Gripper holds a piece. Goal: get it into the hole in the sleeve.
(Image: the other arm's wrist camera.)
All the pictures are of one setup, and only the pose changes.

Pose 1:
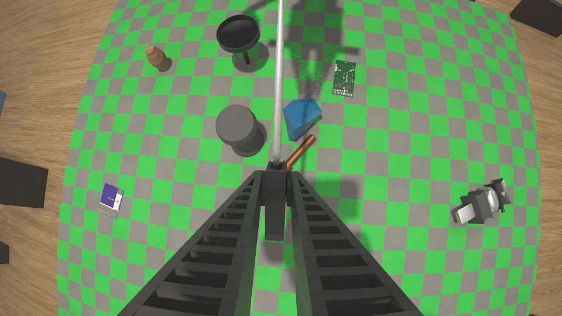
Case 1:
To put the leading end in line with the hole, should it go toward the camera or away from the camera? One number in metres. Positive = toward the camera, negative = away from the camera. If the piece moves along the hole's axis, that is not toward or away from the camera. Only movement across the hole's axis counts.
-0.0008

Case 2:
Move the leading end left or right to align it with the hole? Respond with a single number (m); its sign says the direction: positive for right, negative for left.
0.0002

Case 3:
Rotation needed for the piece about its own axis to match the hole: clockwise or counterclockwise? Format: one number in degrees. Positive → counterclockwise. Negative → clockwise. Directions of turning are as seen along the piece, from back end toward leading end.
0

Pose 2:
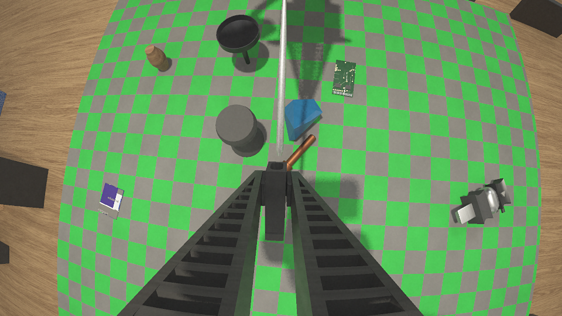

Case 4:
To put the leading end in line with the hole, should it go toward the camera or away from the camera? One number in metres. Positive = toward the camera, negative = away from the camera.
0.0187

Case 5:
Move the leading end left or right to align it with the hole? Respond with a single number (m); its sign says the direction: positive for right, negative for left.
-0.0014

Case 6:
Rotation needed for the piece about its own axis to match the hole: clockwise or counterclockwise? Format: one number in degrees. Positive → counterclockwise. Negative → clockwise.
0

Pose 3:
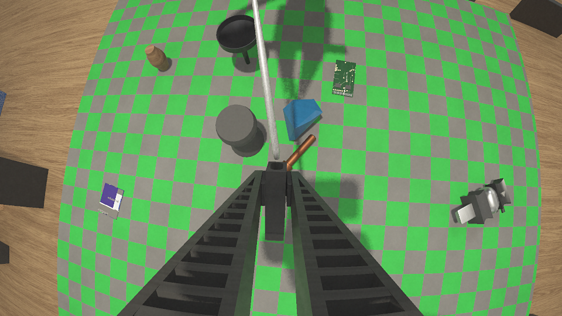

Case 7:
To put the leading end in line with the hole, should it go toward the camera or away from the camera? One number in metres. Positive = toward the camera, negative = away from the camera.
0.0003

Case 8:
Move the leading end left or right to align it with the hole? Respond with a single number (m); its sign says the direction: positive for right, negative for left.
0.0001

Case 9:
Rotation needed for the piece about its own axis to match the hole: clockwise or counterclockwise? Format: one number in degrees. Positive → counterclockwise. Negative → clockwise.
-6

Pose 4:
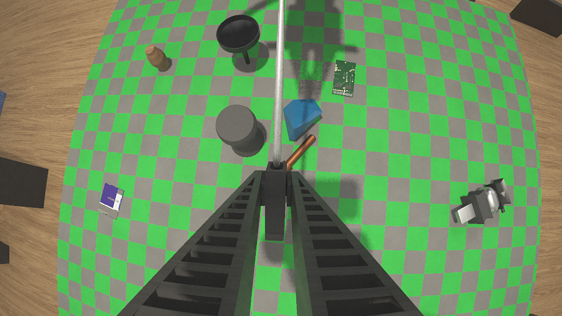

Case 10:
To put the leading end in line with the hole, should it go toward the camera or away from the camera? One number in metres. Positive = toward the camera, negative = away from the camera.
0.0000

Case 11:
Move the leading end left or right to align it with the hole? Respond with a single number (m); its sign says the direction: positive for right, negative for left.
0.0000

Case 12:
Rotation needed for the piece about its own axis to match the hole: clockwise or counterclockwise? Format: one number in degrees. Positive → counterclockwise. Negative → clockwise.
0

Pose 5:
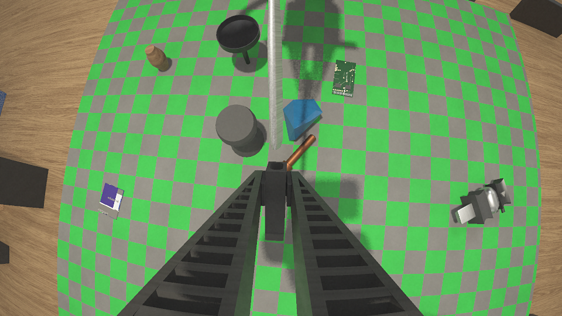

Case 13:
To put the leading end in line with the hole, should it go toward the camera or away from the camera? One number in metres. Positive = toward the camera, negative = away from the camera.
-0.0040

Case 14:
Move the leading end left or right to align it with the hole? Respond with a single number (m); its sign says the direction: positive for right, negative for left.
0.0003

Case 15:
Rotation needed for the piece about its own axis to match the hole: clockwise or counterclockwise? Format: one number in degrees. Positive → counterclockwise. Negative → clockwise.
21

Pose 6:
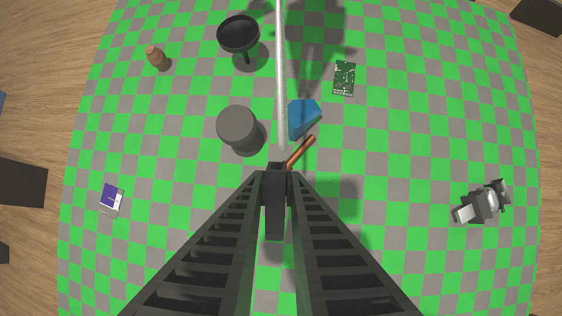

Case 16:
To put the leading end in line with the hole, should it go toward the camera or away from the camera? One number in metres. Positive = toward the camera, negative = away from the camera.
0.0034

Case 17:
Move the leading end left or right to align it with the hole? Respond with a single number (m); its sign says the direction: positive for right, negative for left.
-0.0032

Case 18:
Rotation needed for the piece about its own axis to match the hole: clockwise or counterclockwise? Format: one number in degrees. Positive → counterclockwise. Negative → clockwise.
14

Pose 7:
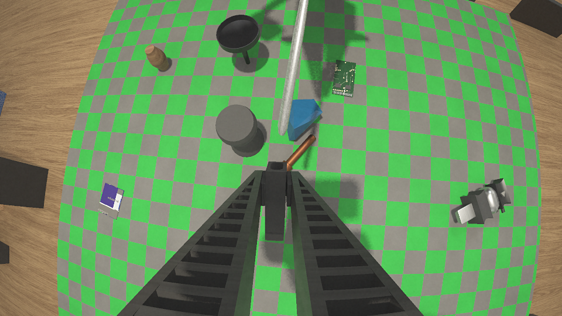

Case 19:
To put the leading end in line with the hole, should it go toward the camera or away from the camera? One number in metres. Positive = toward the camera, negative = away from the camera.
-0.0018

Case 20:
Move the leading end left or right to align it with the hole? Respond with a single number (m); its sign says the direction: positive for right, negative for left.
-0.0018

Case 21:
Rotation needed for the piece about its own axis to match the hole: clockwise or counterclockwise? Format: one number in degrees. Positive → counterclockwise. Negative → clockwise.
-11

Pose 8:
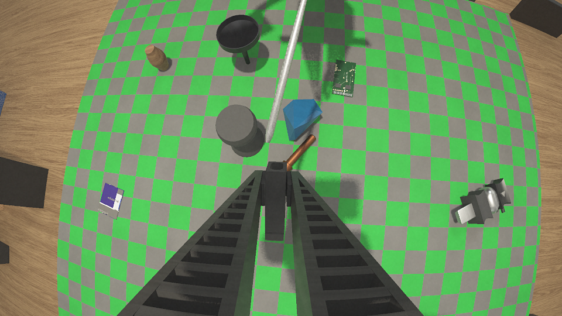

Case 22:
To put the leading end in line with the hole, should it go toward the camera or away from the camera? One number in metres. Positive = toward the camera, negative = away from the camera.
0.0059

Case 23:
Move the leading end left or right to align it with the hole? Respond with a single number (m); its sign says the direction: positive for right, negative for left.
0.0052

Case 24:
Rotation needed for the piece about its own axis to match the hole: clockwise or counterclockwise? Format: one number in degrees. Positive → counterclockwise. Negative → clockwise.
-4
